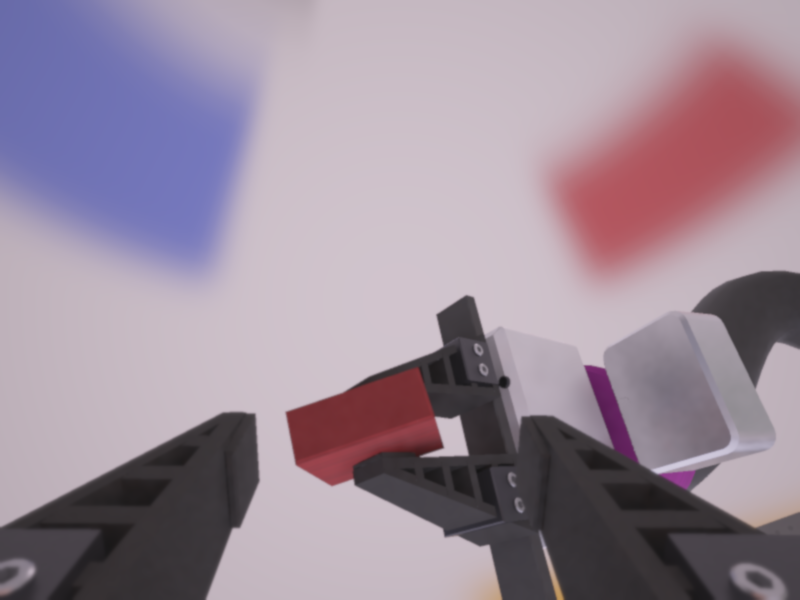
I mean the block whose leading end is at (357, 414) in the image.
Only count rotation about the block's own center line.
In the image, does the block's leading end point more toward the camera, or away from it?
Toward

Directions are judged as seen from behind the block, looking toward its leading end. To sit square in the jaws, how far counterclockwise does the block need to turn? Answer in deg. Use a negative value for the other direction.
6.9
